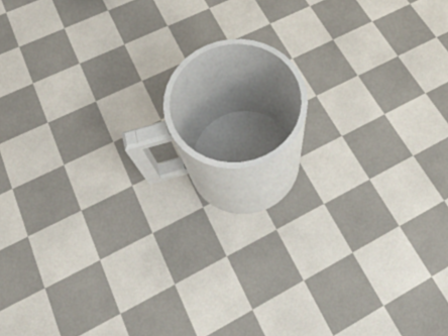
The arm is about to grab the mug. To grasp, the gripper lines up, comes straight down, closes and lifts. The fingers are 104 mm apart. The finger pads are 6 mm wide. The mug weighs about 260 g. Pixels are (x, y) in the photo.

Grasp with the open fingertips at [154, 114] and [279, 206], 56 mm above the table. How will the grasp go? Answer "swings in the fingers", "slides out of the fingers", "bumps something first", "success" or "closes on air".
success
